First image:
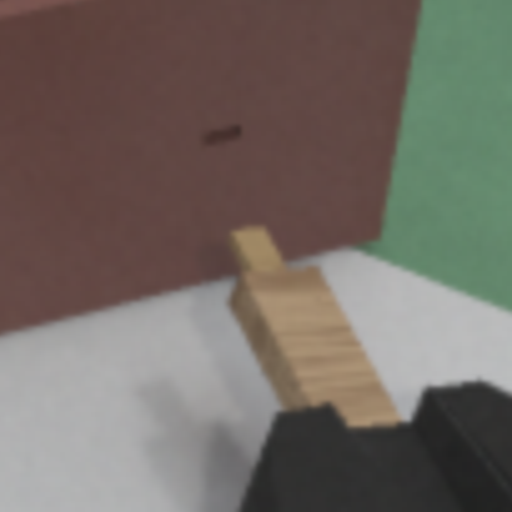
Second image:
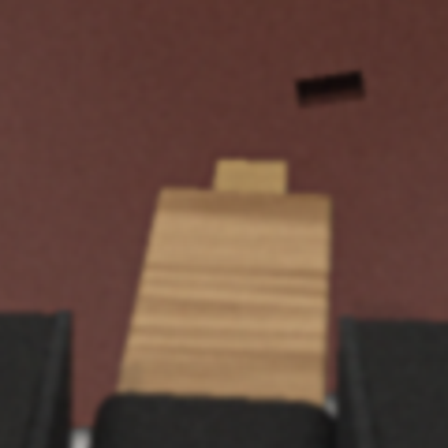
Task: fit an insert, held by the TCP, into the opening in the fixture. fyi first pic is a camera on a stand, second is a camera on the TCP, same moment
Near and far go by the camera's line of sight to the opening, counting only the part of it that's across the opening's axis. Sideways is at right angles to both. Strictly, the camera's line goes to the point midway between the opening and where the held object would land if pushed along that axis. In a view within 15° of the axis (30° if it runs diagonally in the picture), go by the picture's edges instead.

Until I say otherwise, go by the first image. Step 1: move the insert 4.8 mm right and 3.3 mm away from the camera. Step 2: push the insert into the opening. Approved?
No. Swing the insert's rear end 5 deg right and 5 deg toward the camera, pivoting on its tip. Twist it 12 deg counterclockwise, as seen from its rear end. Then make that move, and push it straight in.
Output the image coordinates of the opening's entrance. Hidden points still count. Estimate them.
[221, 136]
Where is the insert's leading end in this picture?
[245, 233]
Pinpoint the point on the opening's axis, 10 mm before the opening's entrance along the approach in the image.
[254, 183]
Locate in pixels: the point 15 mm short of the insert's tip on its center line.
[291, 318]
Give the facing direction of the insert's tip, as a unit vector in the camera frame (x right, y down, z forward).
[-0.33, -0.68, 0.66]
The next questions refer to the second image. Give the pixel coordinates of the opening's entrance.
[330, 89]
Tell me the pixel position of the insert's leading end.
[252, 172]
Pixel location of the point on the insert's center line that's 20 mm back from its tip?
[235, 311]
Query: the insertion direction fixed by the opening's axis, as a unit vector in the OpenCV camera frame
[0.04, -0.37, 0.93]
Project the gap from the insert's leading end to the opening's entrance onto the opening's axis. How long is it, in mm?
19.0 mm
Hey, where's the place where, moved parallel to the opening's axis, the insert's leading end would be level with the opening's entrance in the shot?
[261, 94]
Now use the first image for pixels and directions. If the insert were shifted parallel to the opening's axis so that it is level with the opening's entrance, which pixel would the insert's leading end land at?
[184, 142]
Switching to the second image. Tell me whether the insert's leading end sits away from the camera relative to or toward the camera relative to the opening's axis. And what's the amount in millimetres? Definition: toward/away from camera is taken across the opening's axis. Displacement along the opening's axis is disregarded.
0.8 mm away
